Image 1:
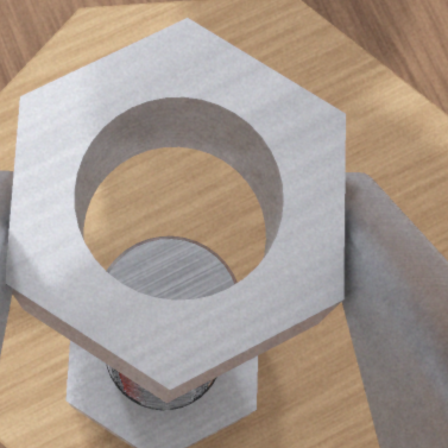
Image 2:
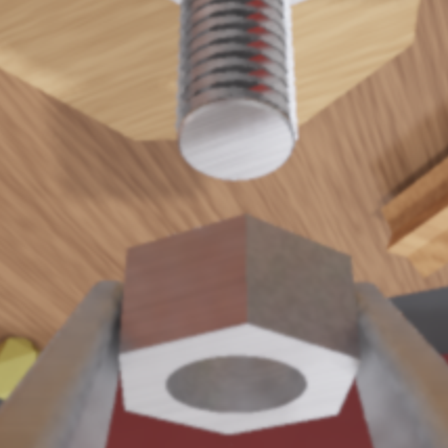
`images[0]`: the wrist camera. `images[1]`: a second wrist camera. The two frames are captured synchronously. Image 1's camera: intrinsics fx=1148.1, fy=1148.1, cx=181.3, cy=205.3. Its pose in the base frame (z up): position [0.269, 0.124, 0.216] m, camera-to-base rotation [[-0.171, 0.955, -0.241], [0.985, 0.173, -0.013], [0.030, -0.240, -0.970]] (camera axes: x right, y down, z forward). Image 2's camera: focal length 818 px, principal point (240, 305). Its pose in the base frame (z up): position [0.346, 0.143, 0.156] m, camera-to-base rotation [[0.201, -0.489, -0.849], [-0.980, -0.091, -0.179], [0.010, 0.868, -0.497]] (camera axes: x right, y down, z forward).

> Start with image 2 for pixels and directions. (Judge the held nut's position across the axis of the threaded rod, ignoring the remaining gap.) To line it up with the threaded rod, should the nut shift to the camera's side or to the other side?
the camera's side
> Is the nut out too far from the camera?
Yes
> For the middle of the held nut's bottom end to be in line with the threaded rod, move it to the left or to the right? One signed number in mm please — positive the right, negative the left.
0
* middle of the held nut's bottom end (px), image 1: (174, 234)
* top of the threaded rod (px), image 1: (169, 307)
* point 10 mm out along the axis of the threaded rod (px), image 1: (170, 294)
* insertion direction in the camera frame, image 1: [-0.03, 0.24, 0.97]
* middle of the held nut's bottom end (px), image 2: (235, 284)
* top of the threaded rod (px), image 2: (236, 144)
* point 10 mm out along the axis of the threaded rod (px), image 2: (236, 193)
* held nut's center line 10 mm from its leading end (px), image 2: (236, 342)
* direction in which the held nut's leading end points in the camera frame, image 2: [-0.01, -0.87, 0.50]
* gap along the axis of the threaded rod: 24 mm
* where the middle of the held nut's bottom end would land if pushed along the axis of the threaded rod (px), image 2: (234, 162)
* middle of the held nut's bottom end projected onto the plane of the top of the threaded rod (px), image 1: (170, 273)
